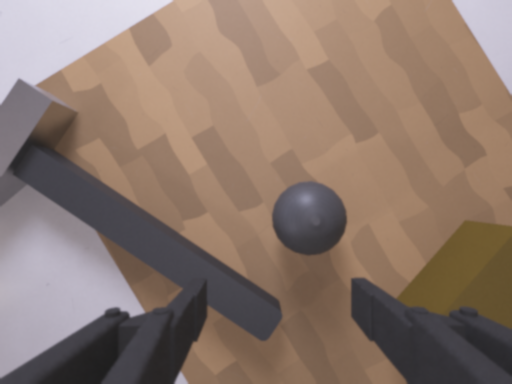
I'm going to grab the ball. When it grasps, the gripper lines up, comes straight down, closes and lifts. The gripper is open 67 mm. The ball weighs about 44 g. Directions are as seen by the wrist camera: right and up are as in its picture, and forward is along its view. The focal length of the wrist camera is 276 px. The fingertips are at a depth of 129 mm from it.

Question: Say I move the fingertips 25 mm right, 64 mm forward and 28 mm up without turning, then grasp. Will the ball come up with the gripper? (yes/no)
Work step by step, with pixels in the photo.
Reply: Open fingertips: (258, 221) and (354, 221)
Their height above the table: 29 mm
Way in: clear.
The fingers overlap it by 23 mm from their tips.
Width at the pads: 50 mm
Once gripped, the pads press on it about 10° from head-on.
Weight: about 44 g
Center of mass: (308, 217), 2 mm horizontally from the middle of where it's gripped
The pads can hold that.
Answer: yes
